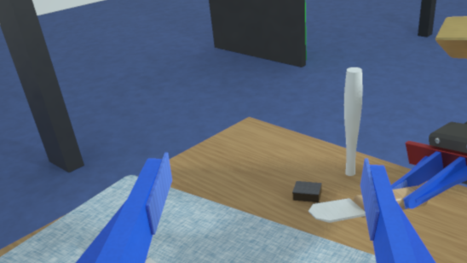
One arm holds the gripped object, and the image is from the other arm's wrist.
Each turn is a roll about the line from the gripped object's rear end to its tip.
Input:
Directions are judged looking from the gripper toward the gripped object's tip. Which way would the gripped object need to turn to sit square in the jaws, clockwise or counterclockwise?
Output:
Clockwise
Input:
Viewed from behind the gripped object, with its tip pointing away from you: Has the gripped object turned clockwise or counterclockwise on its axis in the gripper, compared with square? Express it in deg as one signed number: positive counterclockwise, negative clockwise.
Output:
15
